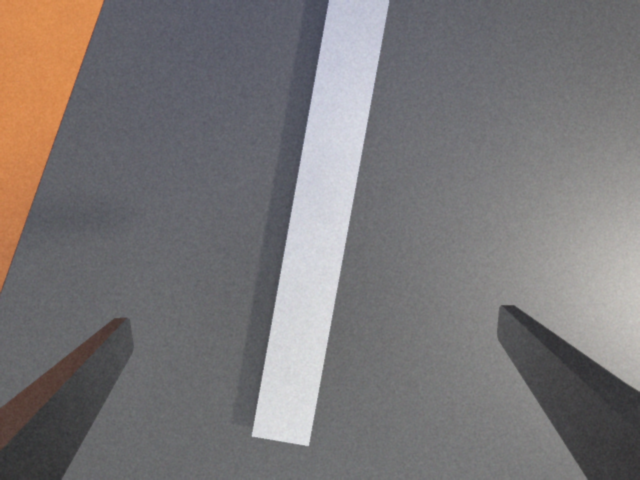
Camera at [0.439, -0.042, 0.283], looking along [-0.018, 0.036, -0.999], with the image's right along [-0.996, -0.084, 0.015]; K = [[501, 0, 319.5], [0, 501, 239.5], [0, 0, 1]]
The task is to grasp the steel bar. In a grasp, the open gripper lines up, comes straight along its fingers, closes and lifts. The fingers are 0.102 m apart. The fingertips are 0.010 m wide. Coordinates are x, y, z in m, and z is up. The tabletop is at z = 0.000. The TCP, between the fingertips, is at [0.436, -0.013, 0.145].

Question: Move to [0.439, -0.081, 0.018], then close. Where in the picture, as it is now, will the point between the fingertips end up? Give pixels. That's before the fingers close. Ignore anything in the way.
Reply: [317, 147]

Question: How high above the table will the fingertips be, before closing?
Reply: 0.018 m

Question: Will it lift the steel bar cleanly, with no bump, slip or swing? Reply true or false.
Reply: false

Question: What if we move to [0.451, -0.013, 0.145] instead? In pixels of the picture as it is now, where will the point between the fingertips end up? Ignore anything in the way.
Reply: [259, 322]

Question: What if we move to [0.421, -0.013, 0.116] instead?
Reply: [358, 312]

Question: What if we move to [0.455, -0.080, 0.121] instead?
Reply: [271, 96]

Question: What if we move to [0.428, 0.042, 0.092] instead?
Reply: [322, 440]
